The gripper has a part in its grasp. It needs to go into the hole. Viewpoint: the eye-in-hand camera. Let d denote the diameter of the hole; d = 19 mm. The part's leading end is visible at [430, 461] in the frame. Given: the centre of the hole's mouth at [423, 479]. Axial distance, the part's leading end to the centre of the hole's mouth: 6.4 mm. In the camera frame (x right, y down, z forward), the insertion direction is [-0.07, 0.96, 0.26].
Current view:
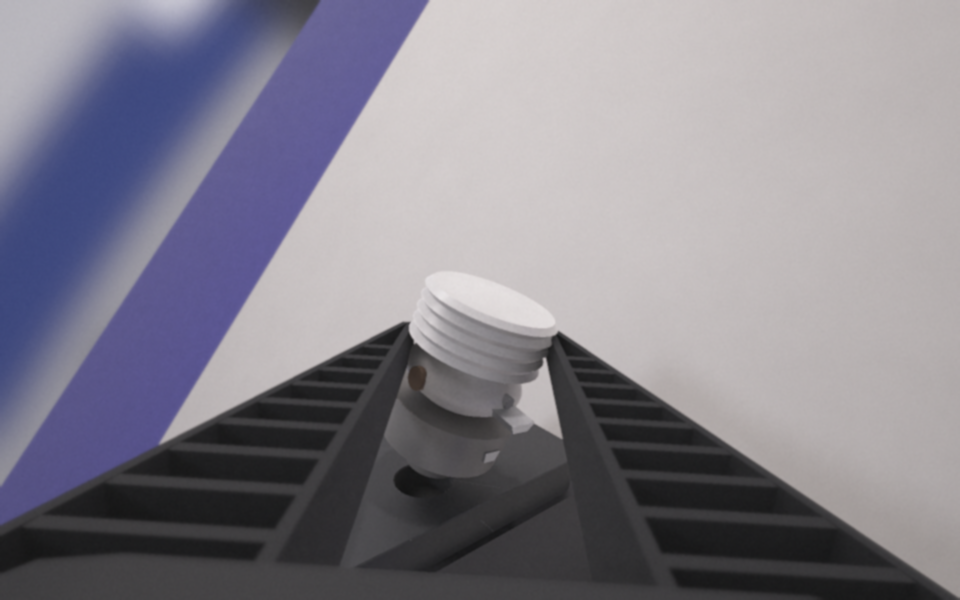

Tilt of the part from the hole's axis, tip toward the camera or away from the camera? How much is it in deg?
2° away
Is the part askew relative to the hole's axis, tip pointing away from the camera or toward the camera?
Away
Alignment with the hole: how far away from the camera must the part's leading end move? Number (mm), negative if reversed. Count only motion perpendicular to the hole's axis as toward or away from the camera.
-0.9
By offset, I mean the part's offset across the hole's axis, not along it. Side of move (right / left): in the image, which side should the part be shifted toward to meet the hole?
Left
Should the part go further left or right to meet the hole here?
left
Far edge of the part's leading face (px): [431, 446]
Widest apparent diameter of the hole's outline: 57 px
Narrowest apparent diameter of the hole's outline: 34 px
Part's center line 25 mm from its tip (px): [455, 397]
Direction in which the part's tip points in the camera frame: [-0.35, 0.90, 0.26]
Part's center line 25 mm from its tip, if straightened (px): [433, 392]
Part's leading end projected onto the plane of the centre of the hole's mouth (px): [429, 477]
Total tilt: 16°
